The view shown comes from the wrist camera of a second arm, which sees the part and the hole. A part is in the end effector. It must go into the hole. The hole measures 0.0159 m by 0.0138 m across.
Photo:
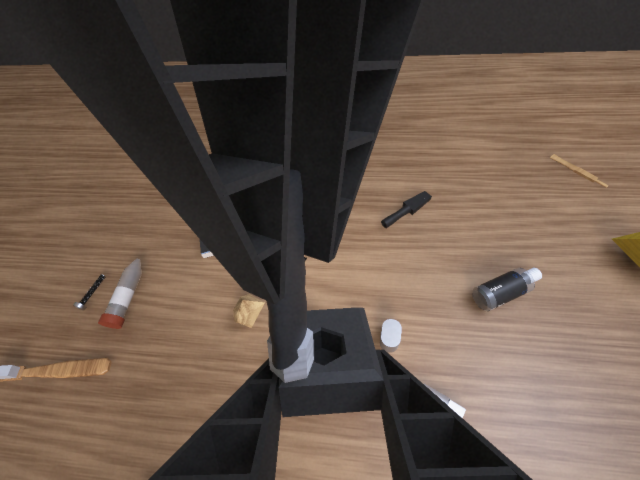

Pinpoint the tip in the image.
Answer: (292, 366)
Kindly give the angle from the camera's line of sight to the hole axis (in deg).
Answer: 45.8
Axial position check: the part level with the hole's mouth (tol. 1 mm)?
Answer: Yes
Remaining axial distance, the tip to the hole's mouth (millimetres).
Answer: 0.3 mm
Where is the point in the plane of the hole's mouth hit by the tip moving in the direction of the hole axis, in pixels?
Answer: (292, 366)
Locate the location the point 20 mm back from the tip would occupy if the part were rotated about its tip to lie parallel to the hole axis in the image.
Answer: (287, 315)
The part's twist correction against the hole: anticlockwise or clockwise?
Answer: The twist correction is anticlockwise.
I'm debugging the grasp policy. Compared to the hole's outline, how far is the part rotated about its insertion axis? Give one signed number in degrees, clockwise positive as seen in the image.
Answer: 18.3°
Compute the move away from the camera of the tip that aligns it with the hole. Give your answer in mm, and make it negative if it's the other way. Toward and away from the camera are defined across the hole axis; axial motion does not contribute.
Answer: +8.1
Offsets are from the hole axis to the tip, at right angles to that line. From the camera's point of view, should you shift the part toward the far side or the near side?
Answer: The far side
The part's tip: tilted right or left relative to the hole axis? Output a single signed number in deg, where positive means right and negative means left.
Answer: -1.2
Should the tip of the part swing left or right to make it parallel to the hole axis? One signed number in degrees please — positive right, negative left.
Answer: +1.2
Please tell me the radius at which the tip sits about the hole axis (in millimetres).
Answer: 12.9
